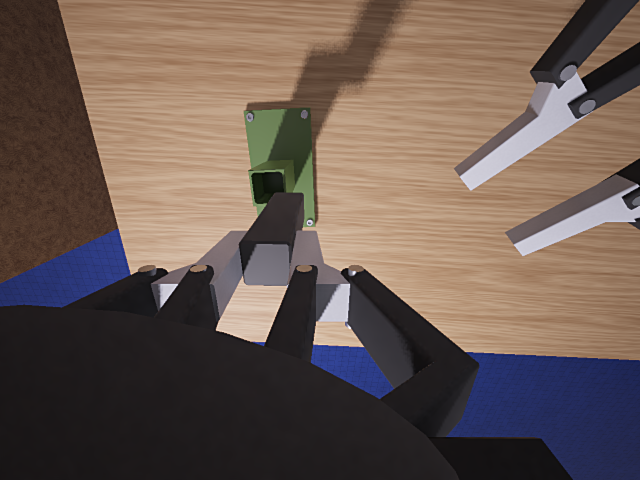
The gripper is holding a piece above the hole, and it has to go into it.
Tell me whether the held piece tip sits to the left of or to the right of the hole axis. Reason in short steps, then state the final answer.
Tip at [289, 206], hole at [268, 188]
Gap along the axis ≈ 6.4 mm
Pushed straight in, it lands at [290, 204]
Its miss has a component of 21.3 px right
Scale that way ≈ 1.43 px/mm
Offset = 21.3 / 1.43 = 14.9 mm
Answer: right

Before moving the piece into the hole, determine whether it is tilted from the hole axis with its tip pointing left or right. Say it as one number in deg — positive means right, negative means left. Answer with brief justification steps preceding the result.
Tip at [289, 206]
50 mm back along its center line: [278, 234]
If it were straight, that would be at [280, 231]
The difference has a component of 2.1 px left
At about 1.98 px/mm, that's 2.1 / 1.98 = 1.1 mm
Its back end leans asin(1.1 / 50) = 1° that way, so its tip points right
Answer: 1

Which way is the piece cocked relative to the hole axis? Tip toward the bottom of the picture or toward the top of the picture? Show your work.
Tip at [289, 206]
50 mm back along its center line: [278, 234]
If it were straight, that would be at [280, 231]
The difference has a component of 2.6 px toward the bottom of the picture
At about 1.87 px/mm, that's 2.6 / 1.87 = 1.4 mm
Its back end leans asin(1.4 / 50) = 2° that way, so its tip points toward the top of the picture
Answer: up

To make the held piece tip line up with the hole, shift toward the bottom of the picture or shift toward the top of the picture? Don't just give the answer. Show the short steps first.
Tip at [289, 206], hole at [268, 188]
Gap along the axis ≈ 6.4 mm
Pushed straight in, it lands at [290, 204]
Its miss has a component of 16.3 px toward the bottom of the picture
Scale that way ≈ 1.44 px/mm
Offset = 16.3 / 1.44 = 11.3 mm
Answer: up

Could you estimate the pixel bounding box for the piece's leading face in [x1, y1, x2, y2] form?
[275, 193, 303, 219]

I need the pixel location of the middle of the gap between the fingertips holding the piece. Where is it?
[274, 244]

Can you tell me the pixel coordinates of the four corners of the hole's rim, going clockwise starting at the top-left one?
[250, 172], [282, 171], [284, 202], [254, 204]

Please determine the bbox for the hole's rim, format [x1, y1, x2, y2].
[250, 171, 284, 204]

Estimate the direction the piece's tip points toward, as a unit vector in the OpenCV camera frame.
[0.03, -0.43, 0.90]

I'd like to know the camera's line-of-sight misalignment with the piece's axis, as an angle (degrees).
17°

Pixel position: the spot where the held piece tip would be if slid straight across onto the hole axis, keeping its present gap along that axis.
[266, 189]
